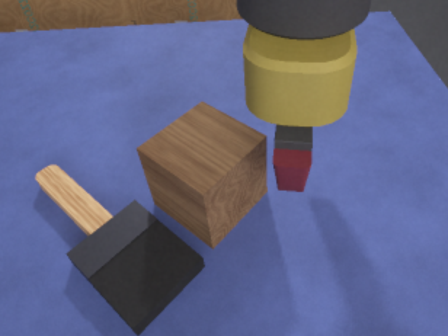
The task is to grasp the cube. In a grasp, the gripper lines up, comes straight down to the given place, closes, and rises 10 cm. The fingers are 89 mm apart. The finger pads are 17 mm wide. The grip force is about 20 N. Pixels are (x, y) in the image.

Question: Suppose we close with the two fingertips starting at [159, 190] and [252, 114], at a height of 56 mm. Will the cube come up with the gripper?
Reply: Yes
